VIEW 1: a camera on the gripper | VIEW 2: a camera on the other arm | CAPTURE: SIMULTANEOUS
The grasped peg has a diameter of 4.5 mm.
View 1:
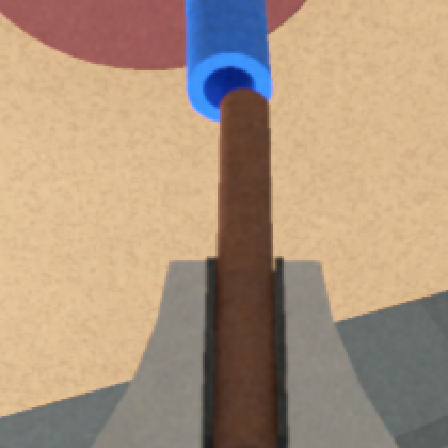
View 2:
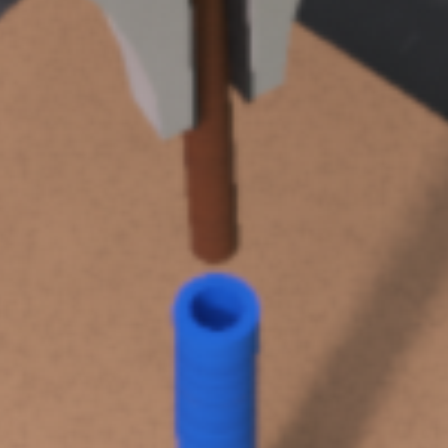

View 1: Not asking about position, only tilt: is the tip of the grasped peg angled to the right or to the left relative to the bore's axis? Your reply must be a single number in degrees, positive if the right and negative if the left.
2
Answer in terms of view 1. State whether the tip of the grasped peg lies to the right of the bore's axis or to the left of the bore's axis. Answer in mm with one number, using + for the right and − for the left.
1.3
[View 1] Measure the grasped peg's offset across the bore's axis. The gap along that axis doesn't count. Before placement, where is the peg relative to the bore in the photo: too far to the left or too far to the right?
It's too far to the right.
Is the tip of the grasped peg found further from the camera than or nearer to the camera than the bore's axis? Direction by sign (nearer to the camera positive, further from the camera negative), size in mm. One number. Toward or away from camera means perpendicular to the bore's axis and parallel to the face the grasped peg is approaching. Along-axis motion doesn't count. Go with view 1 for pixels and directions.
2.3
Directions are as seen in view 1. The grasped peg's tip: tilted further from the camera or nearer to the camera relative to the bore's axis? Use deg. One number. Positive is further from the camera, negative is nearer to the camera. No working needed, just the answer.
1
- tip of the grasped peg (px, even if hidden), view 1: (244, 106)
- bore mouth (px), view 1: (229, 88)
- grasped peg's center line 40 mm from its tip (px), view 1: (244, 424)
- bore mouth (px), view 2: (216, 308)
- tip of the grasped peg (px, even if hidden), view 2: (215, 246)
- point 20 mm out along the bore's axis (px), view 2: (216, 182)
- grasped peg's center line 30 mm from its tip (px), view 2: (202, 45)
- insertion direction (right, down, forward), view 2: [0.02, 0.57, 0.82]
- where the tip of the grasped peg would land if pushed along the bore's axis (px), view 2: (215, 285)
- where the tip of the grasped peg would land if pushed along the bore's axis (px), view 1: (242, 67)
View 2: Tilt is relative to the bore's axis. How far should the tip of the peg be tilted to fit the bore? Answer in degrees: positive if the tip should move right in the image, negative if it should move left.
-2°
